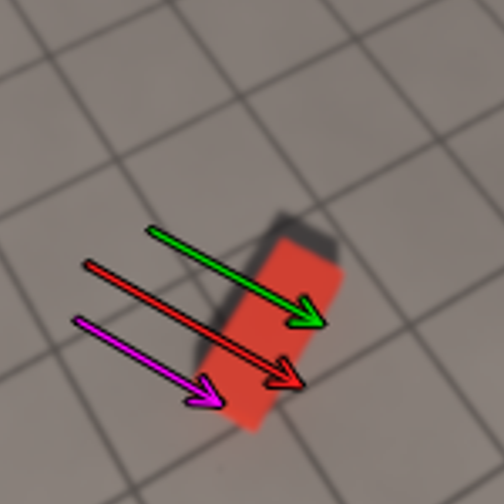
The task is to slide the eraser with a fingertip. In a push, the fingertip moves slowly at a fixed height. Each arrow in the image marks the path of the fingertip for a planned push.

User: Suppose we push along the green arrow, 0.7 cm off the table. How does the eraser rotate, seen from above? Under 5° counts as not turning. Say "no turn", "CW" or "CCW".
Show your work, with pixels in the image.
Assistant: The push goes from (150, 230) to (320, 323).
In the image, it goes mostly right.
The center of mass is at (269, 333).
The push's line passes above the center of mass.
Pushing right, above the center of mass, turns it clockwise.
Answer: CW
